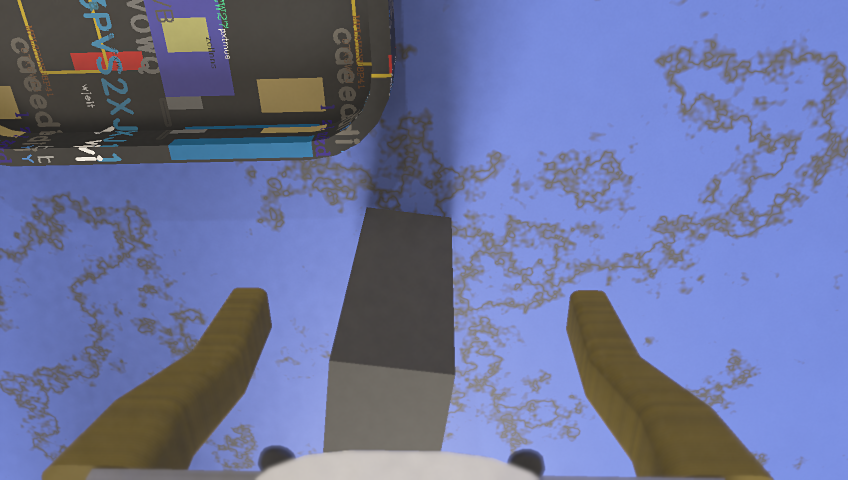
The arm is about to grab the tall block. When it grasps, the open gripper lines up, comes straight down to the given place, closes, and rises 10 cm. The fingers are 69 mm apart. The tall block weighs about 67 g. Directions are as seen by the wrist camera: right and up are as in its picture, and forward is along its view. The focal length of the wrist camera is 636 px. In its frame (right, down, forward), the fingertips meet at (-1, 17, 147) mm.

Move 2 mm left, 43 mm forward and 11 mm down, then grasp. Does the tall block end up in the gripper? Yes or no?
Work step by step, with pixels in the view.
Open fingertips: (299, 332) and (530, 334)
Their height above the table: 45 mm
Way in: clear.
The fingers overlap it by 38 mm from their tips.
Width at the pads: 29 mm
Once gripped, the pads press on it head-on.
Weight: about 67 g
Center of mass: (397, 317), 3 mm horizontally from the middle of where it's gripped
The pads can hold that.
Answer: Yes

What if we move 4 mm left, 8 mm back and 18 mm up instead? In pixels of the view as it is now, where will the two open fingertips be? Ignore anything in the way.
(241, 230) and (556, 232)

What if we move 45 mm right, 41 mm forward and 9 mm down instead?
(453, 323) and (687, 326)
